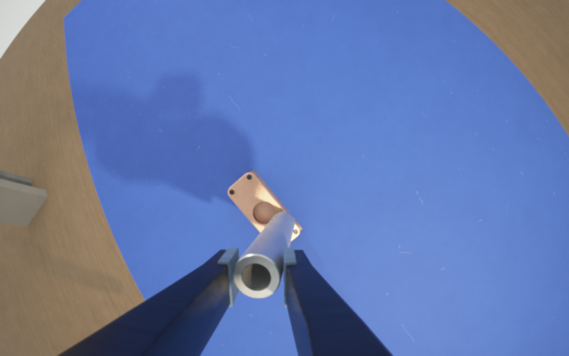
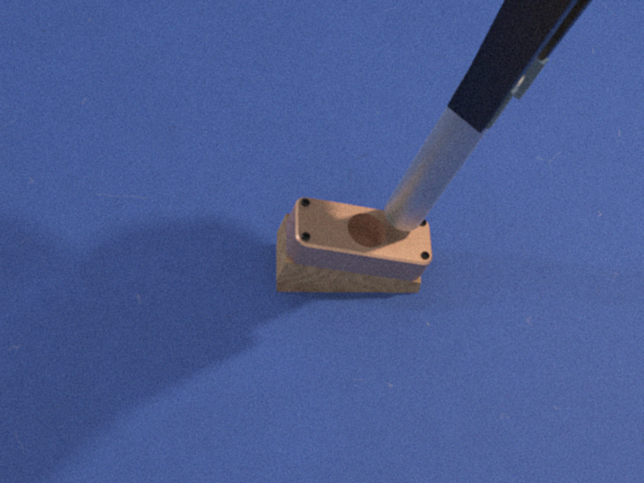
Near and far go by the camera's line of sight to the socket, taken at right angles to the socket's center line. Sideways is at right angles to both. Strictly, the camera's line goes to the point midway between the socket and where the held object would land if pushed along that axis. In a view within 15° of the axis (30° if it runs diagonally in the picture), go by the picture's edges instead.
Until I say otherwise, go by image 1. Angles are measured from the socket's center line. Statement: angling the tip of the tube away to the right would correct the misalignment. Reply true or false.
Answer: false
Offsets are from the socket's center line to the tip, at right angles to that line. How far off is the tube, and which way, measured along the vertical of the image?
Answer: 9.2 mm toward the bottom
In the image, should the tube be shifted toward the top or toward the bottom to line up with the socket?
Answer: Toward the top
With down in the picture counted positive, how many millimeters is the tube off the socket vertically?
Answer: 9.2 mm
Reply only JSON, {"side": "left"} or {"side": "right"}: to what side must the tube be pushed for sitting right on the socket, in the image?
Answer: {"side": "left"}
